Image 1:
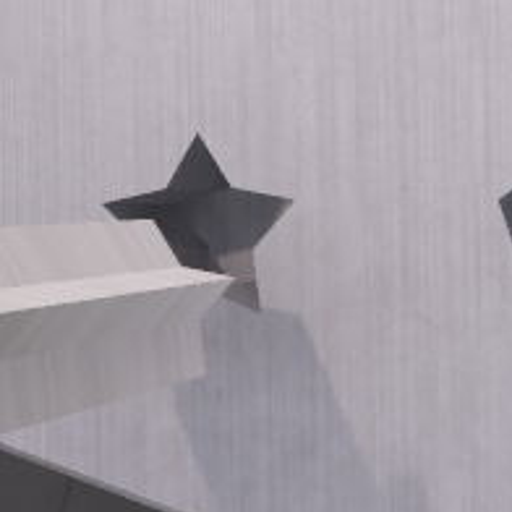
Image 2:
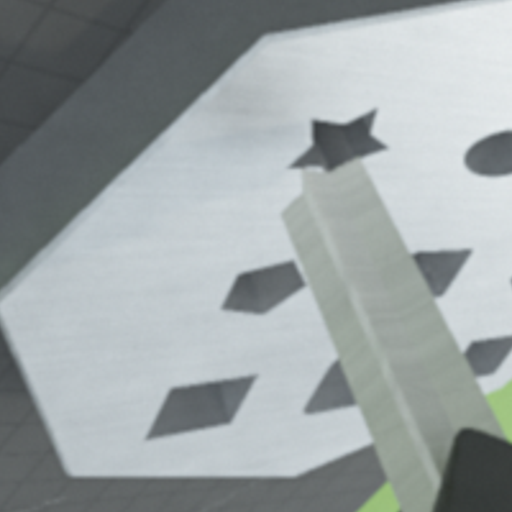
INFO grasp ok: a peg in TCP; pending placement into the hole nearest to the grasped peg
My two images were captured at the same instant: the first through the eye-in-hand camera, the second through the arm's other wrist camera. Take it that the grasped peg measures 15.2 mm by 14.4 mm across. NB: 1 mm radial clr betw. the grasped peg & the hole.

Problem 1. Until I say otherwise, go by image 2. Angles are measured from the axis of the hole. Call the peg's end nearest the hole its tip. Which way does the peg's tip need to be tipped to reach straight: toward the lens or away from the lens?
Toward the lens, by 2.6°.

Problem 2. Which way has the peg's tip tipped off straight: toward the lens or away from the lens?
Away from the lens, by 2.6°.

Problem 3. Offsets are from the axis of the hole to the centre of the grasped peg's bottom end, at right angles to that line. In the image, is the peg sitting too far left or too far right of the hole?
Left

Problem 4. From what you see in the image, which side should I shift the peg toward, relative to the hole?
The right

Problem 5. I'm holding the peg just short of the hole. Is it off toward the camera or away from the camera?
It's off toward the camera.

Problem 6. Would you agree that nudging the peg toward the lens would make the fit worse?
Yes

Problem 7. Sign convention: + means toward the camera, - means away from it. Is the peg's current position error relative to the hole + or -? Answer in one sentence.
The error is +.
